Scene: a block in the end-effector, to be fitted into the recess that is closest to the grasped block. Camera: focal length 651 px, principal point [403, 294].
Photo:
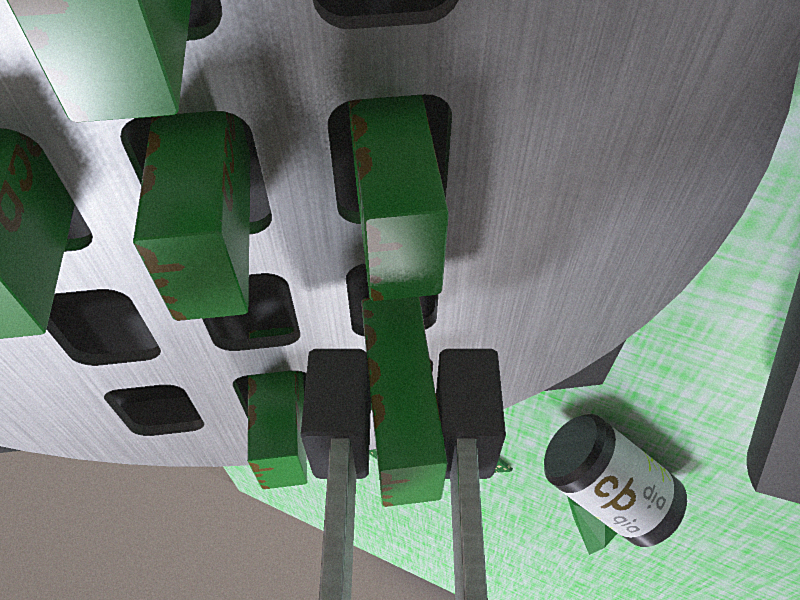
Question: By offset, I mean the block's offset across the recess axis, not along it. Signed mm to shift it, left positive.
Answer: -1.1 mm

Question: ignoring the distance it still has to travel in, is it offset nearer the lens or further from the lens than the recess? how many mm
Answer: further from the lens, 1.0 mm

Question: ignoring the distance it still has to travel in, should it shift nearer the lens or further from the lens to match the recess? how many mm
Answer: nearer the lens, 1.0 mm
